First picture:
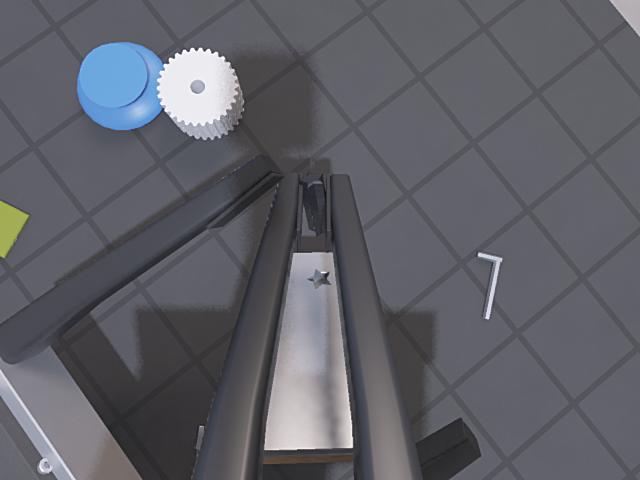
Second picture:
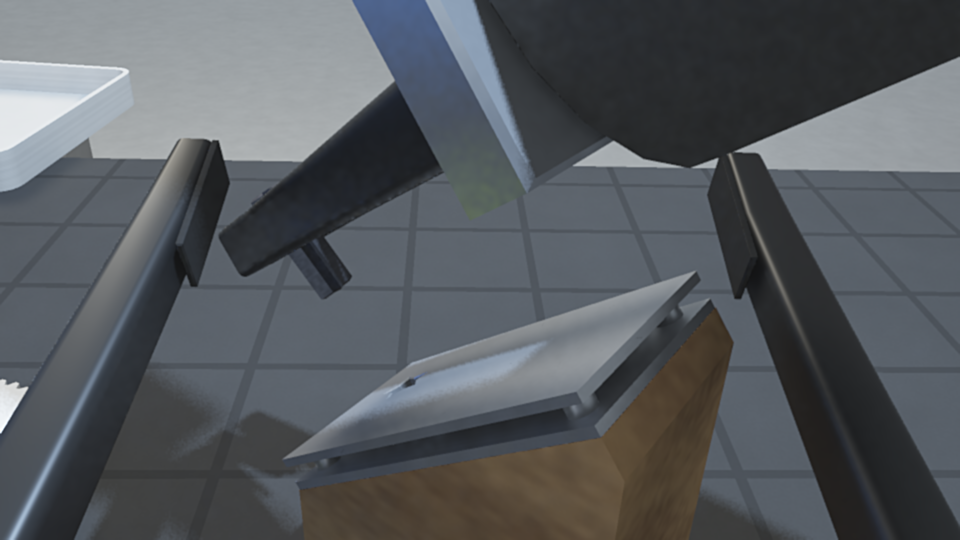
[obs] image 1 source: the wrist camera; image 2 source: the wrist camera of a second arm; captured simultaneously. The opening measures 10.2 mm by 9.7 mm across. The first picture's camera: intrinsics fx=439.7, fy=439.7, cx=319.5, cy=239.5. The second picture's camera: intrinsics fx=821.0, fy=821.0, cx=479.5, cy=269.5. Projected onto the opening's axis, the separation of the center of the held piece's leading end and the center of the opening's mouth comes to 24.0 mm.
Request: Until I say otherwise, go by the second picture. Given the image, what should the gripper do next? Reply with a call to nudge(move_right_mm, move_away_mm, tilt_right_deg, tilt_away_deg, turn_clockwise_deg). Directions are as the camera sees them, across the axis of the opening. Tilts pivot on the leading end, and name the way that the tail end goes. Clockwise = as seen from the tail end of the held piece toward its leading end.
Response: nudge(2.6, -3.4, 7, 5, -2)
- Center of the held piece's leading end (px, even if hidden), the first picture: (320, 229)
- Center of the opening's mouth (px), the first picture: (319, 278)
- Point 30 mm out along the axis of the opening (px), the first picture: (321, 226)
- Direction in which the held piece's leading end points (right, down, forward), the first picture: [0.12, 0.66, 0.74]
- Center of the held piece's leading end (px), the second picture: (336, 290)
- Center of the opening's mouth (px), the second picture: (404, 385)
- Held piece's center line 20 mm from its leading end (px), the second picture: (279, 211)
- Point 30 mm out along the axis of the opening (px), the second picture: (333, 258)
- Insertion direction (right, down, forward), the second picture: [0.47, 0.88, 0.10]
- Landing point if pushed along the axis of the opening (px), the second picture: (391, 388)
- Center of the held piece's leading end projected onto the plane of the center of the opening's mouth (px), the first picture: (319, 269)
